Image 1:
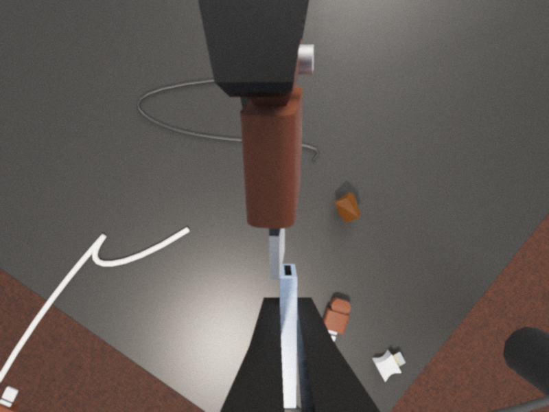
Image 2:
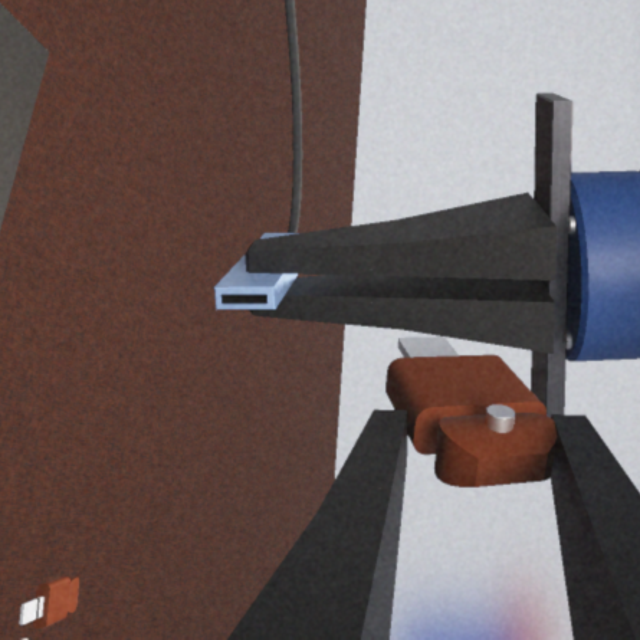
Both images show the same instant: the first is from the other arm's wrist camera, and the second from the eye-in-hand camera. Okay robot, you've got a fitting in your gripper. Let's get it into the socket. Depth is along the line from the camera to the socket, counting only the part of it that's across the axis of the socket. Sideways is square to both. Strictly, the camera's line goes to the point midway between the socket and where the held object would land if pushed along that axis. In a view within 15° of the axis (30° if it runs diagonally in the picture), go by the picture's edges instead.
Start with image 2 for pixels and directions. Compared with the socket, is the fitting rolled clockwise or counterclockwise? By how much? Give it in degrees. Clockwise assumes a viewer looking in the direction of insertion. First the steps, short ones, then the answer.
Across its tip, its midline runs from (398, 341) to (442, 340)
Matched to the socket, that would run from (398, 344) to (443, 338)
So it's rolled about 7° clockwise
Final answer: 7° clockwise
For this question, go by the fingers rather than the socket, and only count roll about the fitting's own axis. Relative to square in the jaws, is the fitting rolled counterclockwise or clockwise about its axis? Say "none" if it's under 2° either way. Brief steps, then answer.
Across its tip, its midline runs from (398, 341) to (442, 340)
Square in the fingers, that would run from (398, 344) to (443, 338)
So it's rolled about 5° clockwise
Final answer: clockwise
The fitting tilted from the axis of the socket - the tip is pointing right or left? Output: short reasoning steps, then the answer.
Tip at (420, 341)
50 mm back along its center line: (496, 449)
If it were straight, that would be at (406, 453)
The difference has a component of 82.0 px right
At about 5.36 px/mm, that's 82.0 / 5.36 = 15.3 mm
Its back end leans asin(15.3 / 50) = 18° that way, so its tip points left
Final answer: left
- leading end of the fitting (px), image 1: (277, 265)
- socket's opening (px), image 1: (287, 270)
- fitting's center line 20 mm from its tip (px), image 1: (276, 196)
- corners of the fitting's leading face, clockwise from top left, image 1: (276, 251), (284, 252), (279, 279), (270, 279)
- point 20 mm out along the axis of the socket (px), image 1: (288, 220)
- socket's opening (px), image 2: (244, 298)
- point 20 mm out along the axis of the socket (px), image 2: (221, 327)
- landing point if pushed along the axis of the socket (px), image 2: (424, 313)
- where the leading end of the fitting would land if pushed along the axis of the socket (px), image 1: (277, 330)
